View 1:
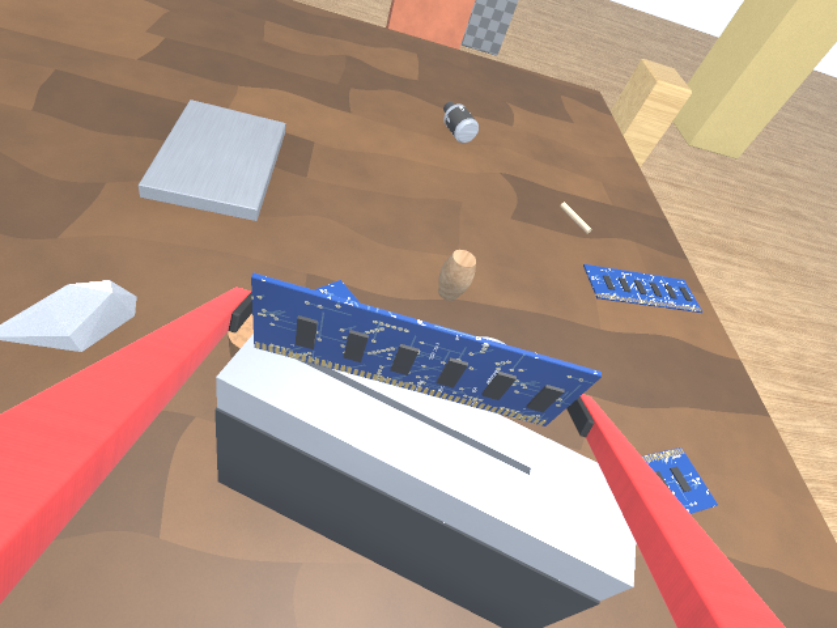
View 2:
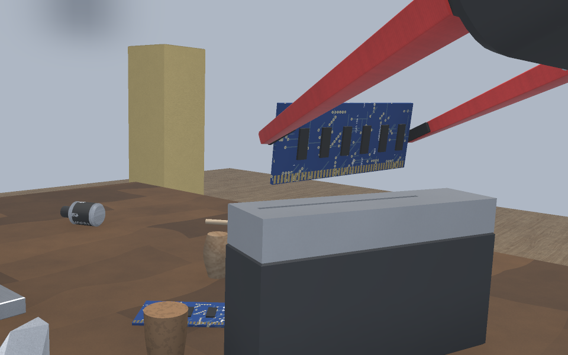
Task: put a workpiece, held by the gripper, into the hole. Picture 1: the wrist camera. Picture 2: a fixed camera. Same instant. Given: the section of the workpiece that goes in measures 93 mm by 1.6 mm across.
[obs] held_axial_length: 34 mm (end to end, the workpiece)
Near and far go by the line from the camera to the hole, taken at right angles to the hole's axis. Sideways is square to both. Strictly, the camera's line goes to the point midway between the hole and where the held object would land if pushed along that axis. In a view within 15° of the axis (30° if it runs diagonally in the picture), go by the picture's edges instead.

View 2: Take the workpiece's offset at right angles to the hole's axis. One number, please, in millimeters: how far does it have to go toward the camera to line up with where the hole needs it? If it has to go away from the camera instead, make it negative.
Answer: -2.2 mm
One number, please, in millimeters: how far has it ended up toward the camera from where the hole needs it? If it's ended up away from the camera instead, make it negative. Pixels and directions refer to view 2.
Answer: +2.2 mm
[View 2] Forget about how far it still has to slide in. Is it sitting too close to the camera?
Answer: Yes
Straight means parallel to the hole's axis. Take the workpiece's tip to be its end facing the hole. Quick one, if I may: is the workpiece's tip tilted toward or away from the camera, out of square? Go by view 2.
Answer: Away
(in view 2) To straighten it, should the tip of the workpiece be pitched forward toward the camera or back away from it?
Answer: The tip should be pitched forward toward the camera.
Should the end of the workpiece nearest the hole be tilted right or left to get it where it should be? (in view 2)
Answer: right
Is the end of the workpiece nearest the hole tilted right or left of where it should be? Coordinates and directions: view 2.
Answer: left
